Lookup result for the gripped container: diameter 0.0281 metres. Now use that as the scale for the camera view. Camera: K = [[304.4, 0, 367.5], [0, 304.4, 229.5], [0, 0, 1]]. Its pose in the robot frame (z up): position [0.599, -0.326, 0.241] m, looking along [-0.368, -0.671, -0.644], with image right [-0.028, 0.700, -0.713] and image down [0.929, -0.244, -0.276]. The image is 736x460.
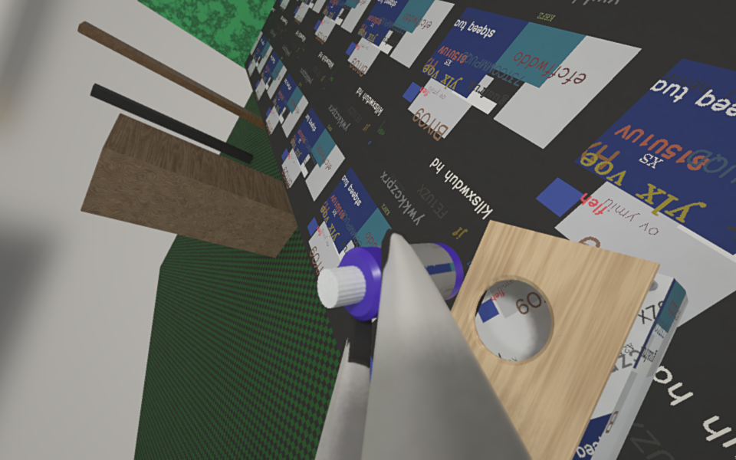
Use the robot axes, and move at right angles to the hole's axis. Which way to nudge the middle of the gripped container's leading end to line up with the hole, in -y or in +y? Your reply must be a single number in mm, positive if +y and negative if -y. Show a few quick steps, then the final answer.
Move down in the image ≈ 11.8 mm, along [0.92, -0.38, 0.02]
Move away from the camera ≈ -24.1 mm, along [-0.38, -0.92, -0.10]
y: 11.8 × -0.38 + -24.1 × -0.92 = 17.7 mm
Final answer: +17.7

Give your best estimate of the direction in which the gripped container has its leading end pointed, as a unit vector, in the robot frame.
[-0.26, 0.11, -0.96]

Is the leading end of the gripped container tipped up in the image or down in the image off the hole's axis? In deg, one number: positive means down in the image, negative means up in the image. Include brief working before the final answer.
Leading end at (440, 270)
50 mm back along its center line: (362, 283)
If it were straight, that would be at (362, 242)
The difference has a component of 38.1 px down in the image
At about 2.53 px/mm, that's 38.1 / 2.53 = 15.1 mm
Its back end leans asin(15.1 / 50) = 18° that way, so its leading end points up in the image
Final answer: -18

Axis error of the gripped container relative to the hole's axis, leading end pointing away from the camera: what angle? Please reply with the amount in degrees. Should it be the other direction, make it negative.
+6

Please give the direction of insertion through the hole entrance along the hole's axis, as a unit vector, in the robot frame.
[0.05, 0.09, -0.99]

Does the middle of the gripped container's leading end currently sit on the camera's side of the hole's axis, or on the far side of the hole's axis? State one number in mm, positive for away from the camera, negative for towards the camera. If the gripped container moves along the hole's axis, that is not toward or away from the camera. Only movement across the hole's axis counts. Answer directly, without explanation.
+24.1

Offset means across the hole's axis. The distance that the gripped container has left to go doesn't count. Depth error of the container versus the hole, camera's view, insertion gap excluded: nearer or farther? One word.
farther
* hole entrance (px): (506, 317)
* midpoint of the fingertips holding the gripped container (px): (376, 274)
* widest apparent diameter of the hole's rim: 83 px
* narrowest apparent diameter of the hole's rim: 76 px
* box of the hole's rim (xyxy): [471, 278, 549, 360]
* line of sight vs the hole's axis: 28°
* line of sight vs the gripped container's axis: 37°
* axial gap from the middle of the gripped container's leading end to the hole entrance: 26.0 mm
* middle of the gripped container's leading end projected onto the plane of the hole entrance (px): (471, 281)
